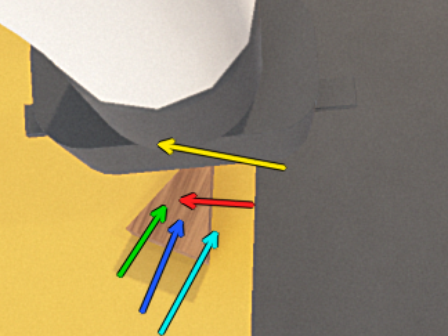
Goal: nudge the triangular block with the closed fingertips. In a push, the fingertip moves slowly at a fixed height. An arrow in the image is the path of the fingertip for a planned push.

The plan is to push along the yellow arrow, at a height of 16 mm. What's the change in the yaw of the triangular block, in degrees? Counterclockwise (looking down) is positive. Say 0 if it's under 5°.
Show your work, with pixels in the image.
The push goes from (283, 167) to (160, 144).
In the image, it goes mostly left.
The center of mass is at (183, 210).
The push's line passes above the center of mass.
Pushing left, above the center of mass, turns it counterclockwise.
Answer: 47
